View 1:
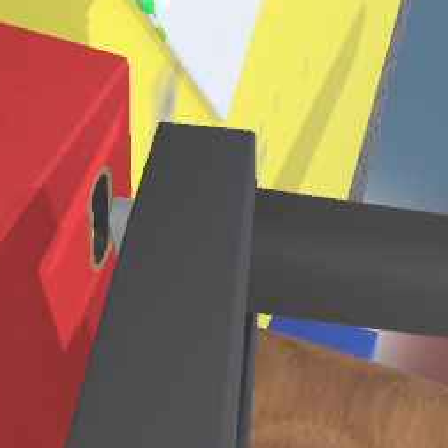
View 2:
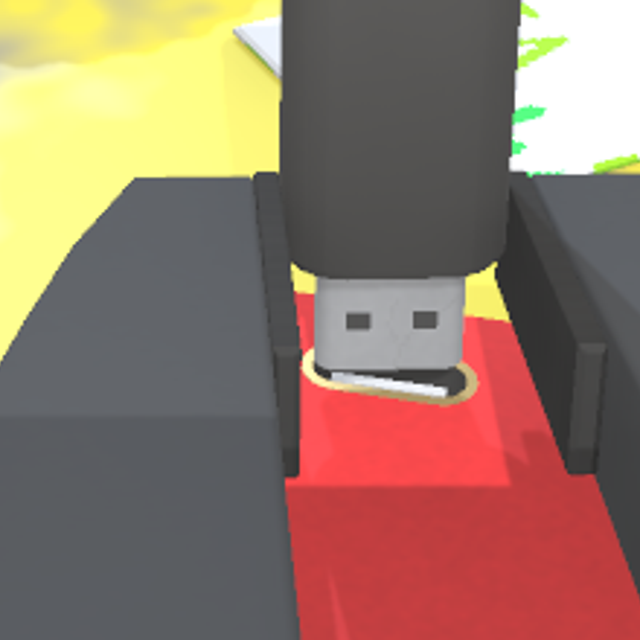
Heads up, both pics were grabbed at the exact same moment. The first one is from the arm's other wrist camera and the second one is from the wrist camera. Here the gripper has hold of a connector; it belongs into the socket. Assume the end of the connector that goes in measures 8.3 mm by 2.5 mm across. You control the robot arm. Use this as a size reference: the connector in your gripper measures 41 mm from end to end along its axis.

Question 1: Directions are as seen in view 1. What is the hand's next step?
Swing the connector's back end 7.7° toward the bottom of the picture and 4.0° nearer to the camera, pivoting on its leading end. Twist it 14.2° clockwise, as seen from its back end. Move the connector 1 mm toward the top of the picture and 1 mm further from the camera. Then slide it straight in.
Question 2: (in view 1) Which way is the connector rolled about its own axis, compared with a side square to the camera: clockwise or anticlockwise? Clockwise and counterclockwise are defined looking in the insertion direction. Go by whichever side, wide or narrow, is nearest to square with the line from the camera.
Clockwise
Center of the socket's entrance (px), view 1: x=100, y=220
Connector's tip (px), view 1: x=115, y=233
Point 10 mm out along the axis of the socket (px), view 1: x=221, y=253
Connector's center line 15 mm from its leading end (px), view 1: x=305, y=259
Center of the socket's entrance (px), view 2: x=389, y=373
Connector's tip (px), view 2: x=387, y=361
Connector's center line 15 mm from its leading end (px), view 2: x=396, y=114
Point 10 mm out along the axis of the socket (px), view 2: x=398, y=230
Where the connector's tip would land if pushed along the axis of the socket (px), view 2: x=386, y=383
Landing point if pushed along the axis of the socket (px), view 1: x=95, y=227
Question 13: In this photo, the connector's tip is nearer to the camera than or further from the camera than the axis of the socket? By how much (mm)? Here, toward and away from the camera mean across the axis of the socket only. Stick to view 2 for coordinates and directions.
Nearer, 1 mm
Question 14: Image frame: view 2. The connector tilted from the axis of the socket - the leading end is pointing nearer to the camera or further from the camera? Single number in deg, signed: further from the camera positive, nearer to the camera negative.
-8.6
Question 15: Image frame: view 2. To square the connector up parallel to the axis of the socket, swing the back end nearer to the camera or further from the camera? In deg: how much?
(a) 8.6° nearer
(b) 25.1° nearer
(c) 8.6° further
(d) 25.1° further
a
